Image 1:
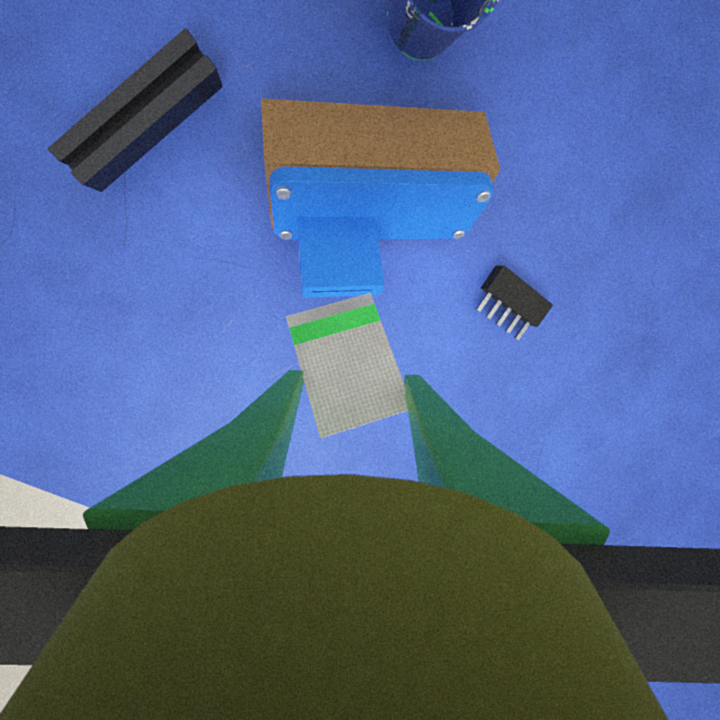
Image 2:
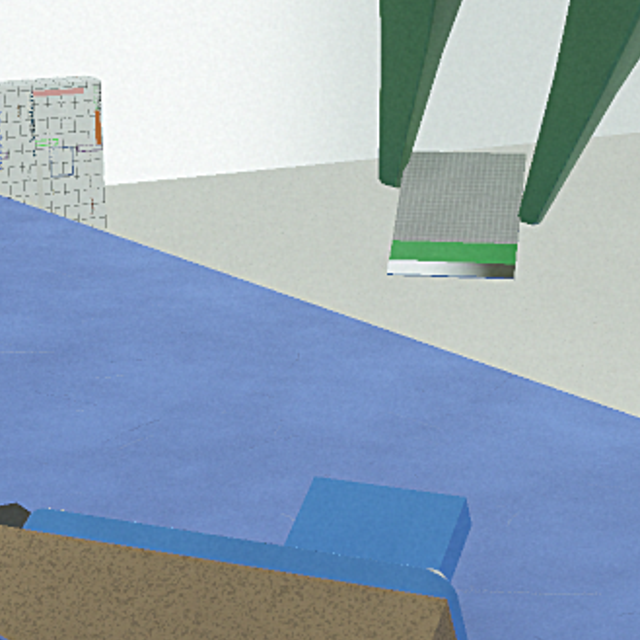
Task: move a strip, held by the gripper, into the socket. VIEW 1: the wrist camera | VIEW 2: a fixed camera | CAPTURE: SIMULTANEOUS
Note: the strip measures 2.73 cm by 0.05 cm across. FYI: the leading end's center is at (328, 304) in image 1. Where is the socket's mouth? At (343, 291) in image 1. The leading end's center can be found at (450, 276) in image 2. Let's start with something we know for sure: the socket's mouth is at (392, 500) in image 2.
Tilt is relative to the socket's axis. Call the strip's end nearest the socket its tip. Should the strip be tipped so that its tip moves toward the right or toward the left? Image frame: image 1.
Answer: Its tip should move toward the right.
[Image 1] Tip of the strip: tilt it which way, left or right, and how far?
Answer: 11° to the right
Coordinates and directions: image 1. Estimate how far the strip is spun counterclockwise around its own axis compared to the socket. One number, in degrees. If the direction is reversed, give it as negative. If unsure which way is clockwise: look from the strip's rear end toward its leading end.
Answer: 8
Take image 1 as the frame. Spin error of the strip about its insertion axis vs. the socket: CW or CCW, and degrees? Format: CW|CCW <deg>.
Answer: CCW 8
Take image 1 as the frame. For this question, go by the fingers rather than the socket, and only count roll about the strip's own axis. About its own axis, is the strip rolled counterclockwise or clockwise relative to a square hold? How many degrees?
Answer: Counterclockwise, 1°
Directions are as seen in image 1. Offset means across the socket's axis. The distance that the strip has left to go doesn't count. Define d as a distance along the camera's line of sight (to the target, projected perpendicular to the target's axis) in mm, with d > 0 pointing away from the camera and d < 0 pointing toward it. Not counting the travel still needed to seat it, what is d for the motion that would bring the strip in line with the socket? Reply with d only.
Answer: 46.2
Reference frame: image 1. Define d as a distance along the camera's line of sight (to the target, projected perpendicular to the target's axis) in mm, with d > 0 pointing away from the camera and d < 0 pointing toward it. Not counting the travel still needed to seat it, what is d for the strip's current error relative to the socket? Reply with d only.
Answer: -46.2
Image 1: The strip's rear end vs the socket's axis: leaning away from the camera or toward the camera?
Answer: Toward
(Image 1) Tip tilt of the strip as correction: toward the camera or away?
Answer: As correction, the tip should be tilted 3° toward the camera.
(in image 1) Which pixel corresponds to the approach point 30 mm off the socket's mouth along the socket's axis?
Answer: (350, 354)
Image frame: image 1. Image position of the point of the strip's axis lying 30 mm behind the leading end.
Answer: (357, 394)
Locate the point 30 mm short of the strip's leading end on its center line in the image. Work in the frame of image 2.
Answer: (462, 179)
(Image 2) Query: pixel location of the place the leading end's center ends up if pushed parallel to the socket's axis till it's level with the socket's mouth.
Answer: (411, 367)
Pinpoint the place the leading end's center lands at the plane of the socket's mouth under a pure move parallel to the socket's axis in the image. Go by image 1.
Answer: (321, 228)
